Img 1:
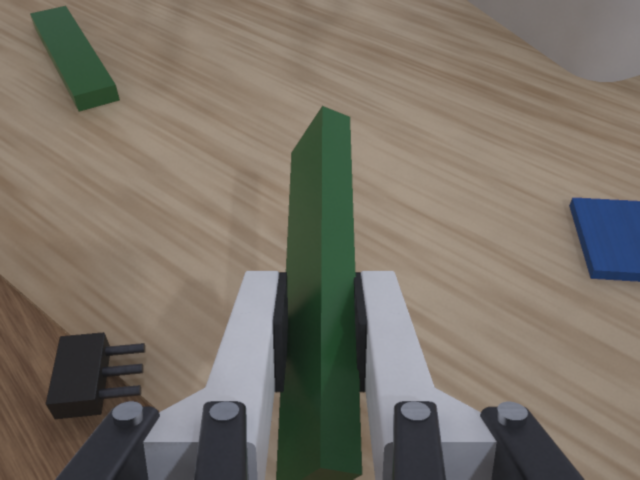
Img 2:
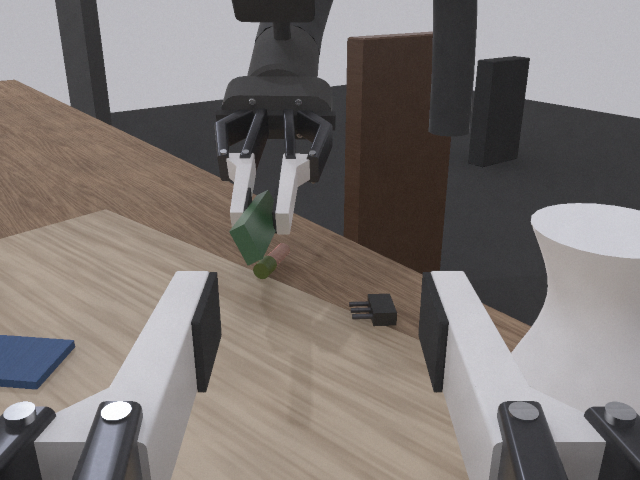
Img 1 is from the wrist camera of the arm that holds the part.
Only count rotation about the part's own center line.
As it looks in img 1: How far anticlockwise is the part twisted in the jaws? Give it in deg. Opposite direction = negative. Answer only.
-27.1
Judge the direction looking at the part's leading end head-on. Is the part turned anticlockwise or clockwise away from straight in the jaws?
Anticlockwise
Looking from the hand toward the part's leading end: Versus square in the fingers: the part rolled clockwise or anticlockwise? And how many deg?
Clockwise, 27.1 degrees
